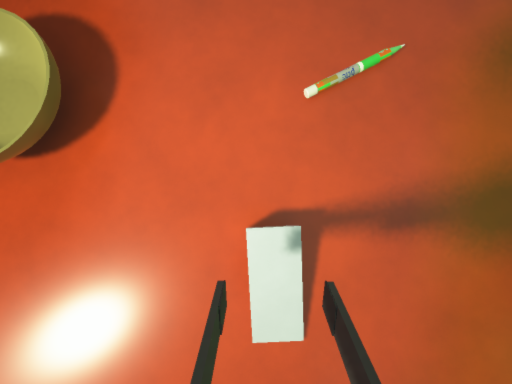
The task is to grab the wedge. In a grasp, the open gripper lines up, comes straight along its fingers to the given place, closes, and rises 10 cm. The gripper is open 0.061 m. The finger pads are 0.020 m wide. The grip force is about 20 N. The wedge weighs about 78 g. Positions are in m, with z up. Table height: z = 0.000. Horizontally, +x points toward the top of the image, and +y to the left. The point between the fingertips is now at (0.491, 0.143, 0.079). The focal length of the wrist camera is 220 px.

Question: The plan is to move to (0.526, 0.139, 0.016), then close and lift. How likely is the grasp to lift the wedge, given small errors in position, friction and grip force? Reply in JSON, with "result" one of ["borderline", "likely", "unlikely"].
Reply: {"result": "likely"}

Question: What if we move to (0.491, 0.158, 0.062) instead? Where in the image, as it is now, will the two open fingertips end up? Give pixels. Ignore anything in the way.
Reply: (208, 285) and (294, 286)

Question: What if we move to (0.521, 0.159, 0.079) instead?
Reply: (201, 244) and (295, 245)

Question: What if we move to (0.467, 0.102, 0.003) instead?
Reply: (279, 294) and (344, 294)

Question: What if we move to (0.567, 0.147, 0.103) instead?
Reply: (214, 165) and (322, 165)

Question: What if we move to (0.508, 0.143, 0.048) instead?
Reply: (232, 256) and (310, 256)

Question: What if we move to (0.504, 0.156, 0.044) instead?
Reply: (216, 261) and (293, 261)

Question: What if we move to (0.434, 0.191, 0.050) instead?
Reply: (164, 361) and (247, 362)

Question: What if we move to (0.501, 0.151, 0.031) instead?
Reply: (224, 261) and (296, 262)
